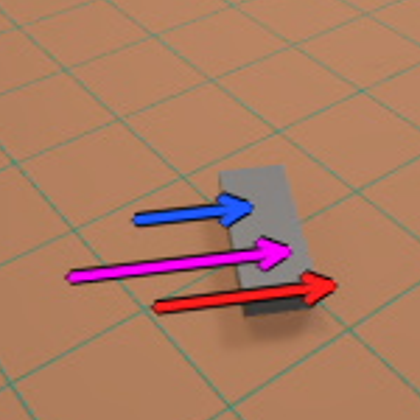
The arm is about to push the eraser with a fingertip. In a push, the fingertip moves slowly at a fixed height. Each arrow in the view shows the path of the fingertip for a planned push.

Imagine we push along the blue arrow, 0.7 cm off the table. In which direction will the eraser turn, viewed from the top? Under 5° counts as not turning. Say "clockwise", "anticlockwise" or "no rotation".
clockwise
